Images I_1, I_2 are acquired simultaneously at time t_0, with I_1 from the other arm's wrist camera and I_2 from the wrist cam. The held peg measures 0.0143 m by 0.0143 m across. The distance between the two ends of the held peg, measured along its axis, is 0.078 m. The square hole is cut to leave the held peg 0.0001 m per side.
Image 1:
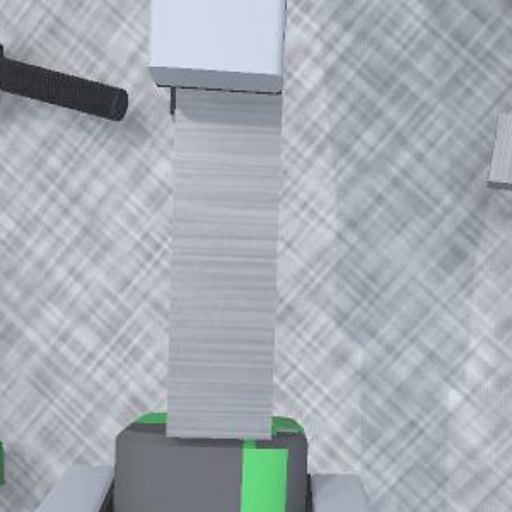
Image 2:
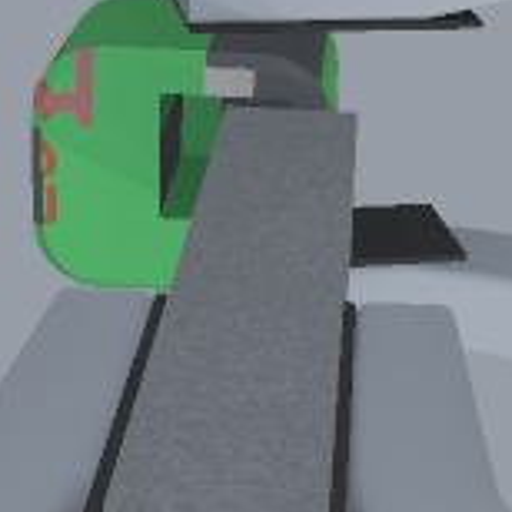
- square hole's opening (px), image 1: (230, 427)
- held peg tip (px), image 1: (221, 432)
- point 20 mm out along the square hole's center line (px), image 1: (235, 297)
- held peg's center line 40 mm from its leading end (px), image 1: (230, 154)
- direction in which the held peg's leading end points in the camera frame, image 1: [-0.03, 1.00, 0.04]
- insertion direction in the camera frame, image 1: [-0.04, 1.00, 0.04]
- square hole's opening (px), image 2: (225, 159)
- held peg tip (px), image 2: (289, 170)
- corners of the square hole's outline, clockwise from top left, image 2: (160, 93), (294, 100), (289, 224), (158, 218)
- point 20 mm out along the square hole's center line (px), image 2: (206, 230)
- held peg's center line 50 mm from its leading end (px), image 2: (251, 392)
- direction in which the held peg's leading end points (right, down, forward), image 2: [-0.01, -0.30, 0.95]
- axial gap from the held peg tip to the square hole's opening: 0.000 m
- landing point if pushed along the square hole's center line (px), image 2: (290, 170)
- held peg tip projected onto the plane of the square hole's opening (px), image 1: (221, 433)
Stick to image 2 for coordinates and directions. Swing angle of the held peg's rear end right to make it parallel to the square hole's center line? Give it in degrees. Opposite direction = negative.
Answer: 0
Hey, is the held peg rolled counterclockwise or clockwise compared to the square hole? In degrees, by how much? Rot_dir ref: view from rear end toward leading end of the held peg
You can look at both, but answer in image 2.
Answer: 0 degrees
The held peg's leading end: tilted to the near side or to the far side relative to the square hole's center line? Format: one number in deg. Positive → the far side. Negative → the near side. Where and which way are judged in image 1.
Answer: 0
